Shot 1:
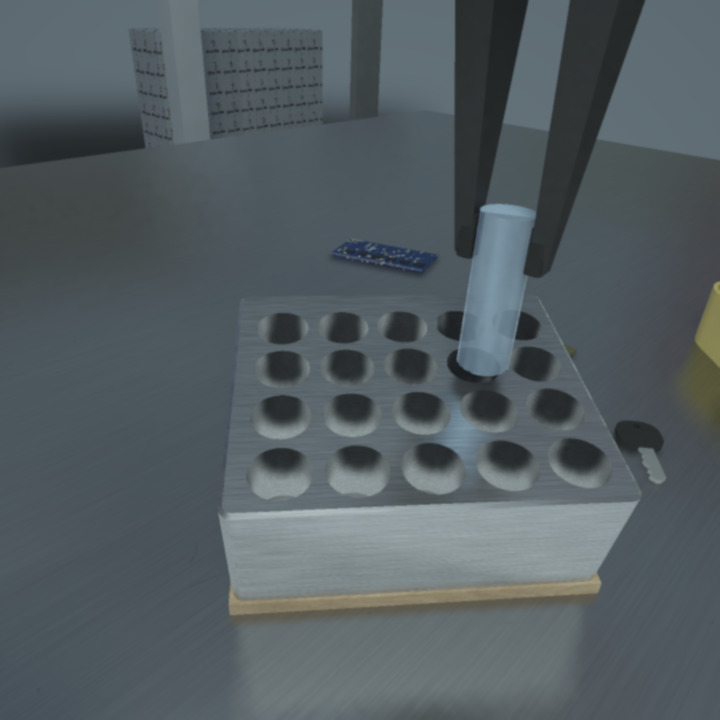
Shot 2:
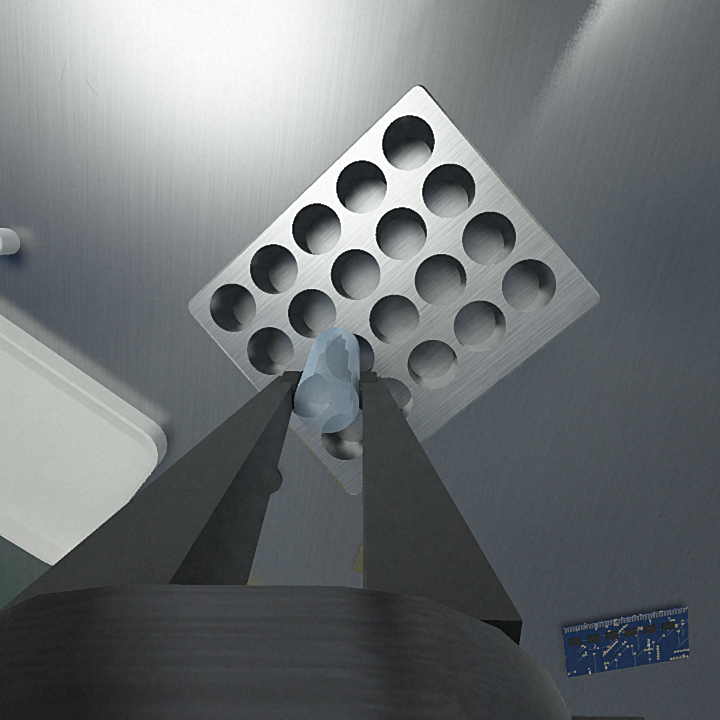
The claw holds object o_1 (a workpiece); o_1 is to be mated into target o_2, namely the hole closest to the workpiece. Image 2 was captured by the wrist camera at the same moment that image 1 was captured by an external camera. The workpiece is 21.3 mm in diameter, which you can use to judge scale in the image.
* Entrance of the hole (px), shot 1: (473, 364)
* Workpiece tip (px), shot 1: (482, 364)
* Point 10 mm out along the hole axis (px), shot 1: (477, 346)
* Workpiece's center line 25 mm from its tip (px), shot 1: (492, 309)
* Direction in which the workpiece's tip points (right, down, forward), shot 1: [-0.06, 0.87, 0.49]
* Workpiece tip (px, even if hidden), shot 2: (336, 349)
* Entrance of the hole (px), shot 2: (350, 357)
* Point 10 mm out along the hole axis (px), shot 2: (346, 360)
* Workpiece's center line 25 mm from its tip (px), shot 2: (333, 366)
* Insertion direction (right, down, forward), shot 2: [0.12, -0.13, 0.98]
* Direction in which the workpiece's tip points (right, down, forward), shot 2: [0.00, -0.30, 0.95]
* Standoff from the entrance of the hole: 7 mm
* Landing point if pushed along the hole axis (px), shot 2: (338, 347)
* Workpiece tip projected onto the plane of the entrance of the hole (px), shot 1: (479, 375)

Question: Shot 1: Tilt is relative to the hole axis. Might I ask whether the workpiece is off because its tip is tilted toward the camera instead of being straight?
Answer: Yes

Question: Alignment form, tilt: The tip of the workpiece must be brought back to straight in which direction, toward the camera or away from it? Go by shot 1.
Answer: The tip must be brought back 11° away from the camera.

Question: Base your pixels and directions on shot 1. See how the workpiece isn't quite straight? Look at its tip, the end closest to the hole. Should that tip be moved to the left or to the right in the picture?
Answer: Left

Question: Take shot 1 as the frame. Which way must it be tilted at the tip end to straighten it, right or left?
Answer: left

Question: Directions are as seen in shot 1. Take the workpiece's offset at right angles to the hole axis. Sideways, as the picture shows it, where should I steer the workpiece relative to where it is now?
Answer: Further left

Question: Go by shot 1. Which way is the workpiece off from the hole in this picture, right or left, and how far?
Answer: Right, 4 mm

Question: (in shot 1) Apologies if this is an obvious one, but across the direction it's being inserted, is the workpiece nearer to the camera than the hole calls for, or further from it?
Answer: nearer
